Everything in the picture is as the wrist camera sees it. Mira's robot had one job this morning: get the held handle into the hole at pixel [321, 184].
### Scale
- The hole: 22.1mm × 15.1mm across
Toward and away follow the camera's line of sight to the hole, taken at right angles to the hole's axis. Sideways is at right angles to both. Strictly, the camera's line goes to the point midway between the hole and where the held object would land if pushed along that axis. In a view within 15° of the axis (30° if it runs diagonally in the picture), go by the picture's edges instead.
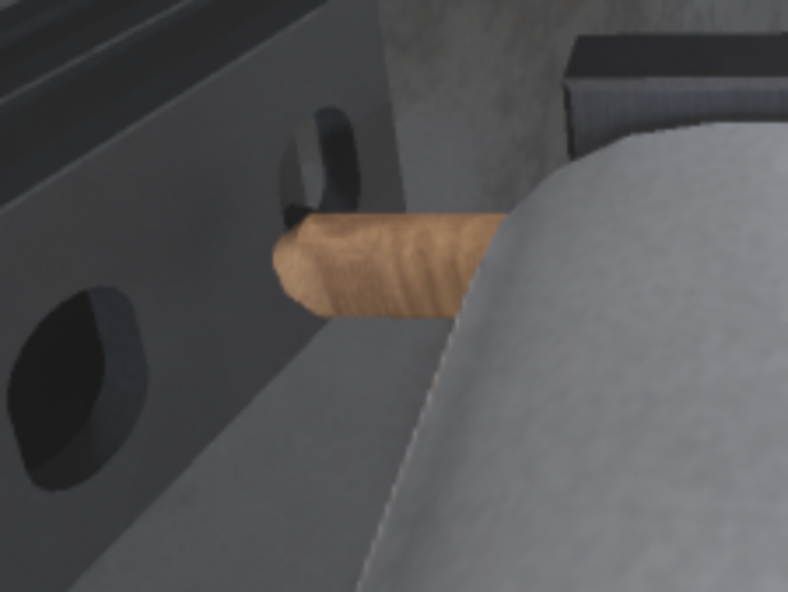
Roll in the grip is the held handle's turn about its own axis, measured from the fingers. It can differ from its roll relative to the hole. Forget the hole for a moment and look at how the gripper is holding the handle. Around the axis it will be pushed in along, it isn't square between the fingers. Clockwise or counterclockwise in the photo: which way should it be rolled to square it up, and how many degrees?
clockwise, 11 degrees
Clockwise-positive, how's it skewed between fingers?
-11°
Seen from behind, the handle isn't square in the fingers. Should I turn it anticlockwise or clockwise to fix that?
clockwise
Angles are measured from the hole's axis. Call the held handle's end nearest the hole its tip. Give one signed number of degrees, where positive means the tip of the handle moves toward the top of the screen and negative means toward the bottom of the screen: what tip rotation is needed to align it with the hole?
11
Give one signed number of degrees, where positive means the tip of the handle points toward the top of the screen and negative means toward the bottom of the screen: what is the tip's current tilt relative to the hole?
-11
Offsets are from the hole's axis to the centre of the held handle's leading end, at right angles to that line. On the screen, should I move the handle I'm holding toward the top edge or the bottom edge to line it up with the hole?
top
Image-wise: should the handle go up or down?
Up
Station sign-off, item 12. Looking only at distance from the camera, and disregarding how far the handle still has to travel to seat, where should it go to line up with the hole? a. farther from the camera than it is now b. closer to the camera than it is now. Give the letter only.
a
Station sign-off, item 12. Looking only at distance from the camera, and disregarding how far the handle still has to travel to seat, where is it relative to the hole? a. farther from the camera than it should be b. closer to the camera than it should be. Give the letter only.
b
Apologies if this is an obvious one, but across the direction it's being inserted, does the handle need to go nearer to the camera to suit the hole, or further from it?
further
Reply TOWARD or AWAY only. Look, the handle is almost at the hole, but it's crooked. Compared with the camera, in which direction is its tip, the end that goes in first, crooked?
TOWARD
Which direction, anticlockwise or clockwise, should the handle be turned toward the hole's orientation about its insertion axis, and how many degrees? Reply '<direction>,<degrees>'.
clockwise,11
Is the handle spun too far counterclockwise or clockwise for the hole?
Counterclockwise
